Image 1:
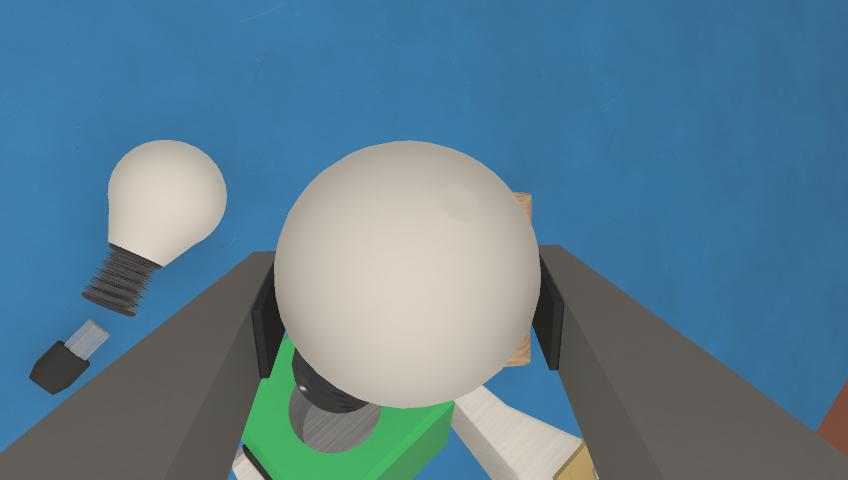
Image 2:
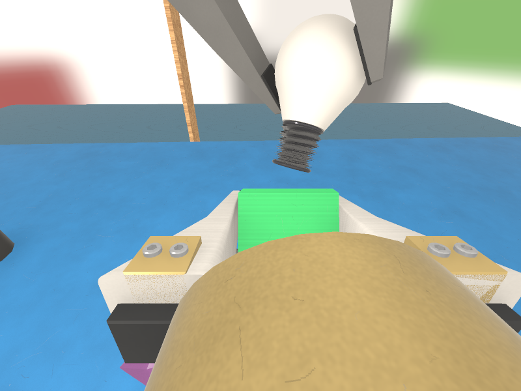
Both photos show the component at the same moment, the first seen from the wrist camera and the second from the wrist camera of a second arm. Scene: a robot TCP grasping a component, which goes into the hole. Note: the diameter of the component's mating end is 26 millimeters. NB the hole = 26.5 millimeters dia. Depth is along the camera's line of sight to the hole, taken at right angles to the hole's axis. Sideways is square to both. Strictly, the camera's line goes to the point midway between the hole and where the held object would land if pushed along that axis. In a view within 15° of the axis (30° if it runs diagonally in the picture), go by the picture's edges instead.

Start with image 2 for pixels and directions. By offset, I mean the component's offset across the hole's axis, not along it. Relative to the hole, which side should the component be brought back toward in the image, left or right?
Left
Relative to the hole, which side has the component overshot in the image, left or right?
Right
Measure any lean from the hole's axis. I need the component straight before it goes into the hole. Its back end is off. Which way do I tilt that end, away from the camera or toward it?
Away from the camera.
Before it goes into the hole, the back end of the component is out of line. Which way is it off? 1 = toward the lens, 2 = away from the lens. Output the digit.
1
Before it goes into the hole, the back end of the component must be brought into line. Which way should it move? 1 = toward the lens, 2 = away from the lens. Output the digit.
2
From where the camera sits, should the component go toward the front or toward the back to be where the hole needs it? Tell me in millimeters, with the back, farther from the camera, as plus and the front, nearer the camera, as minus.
-3.6 mm
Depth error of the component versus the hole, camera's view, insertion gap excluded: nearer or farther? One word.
farther
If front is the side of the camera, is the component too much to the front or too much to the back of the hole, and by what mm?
Too much to the back, 3.6 mm.
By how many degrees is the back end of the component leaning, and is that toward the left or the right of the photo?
17°, toward the right.
